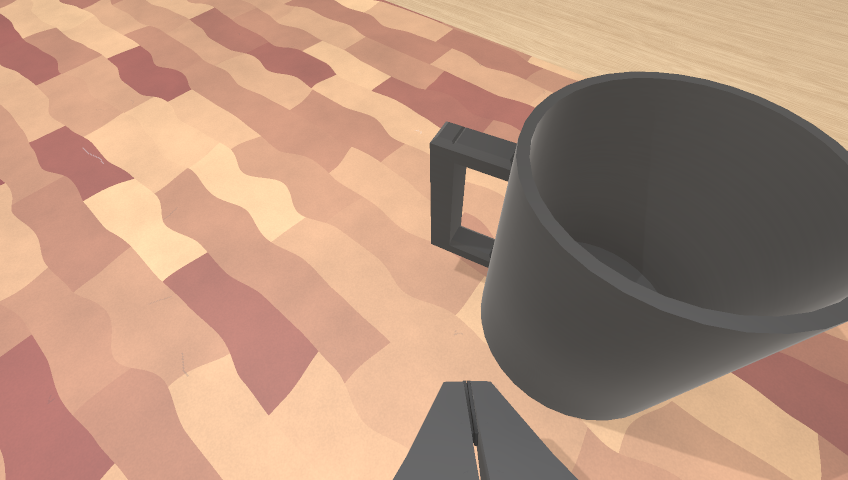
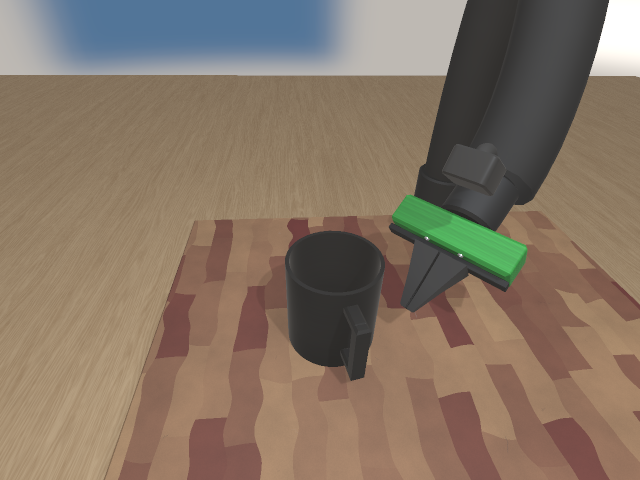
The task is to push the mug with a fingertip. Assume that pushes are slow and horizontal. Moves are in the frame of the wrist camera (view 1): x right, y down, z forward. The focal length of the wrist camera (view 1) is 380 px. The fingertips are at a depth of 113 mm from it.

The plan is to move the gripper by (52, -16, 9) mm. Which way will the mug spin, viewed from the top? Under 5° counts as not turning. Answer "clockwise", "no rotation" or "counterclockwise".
counterclockwise

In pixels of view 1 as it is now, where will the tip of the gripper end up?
(624, 326)

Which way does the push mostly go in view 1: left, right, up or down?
right

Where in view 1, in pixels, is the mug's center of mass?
(592, 268)

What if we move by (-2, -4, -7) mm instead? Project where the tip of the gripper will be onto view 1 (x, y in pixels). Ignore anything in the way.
(462, 380)

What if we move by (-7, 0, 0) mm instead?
(444, 387)
